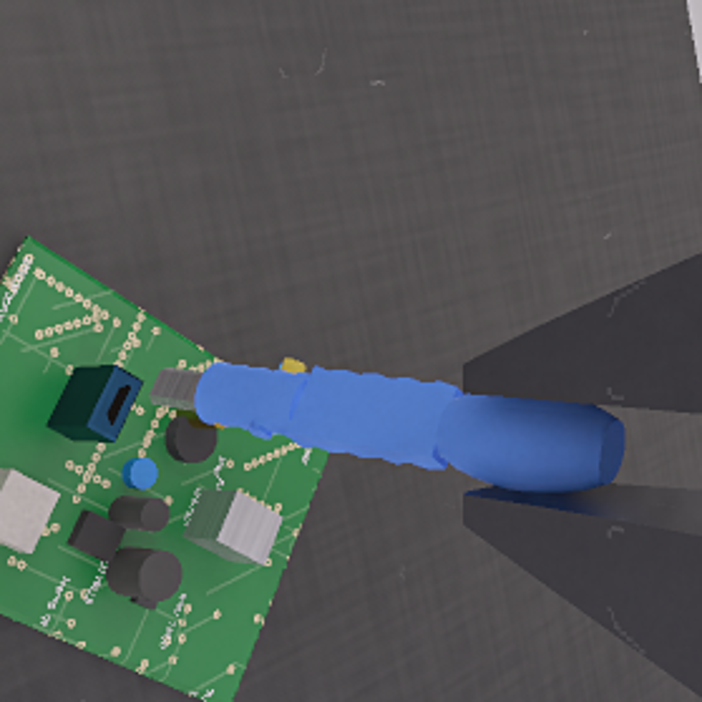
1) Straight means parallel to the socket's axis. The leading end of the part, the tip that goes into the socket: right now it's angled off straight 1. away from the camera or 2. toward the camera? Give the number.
2
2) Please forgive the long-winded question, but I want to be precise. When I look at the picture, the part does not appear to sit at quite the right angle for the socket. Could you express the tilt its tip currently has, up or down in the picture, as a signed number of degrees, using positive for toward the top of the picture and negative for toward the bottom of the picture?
+7°
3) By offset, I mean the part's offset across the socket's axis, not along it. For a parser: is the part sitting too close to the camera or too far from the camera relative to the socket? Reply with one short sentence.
It is too close to the camera.
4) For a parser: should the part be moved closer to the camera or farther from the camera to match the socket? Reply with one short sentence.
It should be moved farther from the camera.
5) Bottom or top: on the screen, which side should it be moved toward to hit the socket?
bottom
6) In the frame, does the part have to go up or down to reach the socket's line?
It has to go down in the frame.
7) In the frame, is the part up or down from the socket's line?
It's up from the line in the frame.
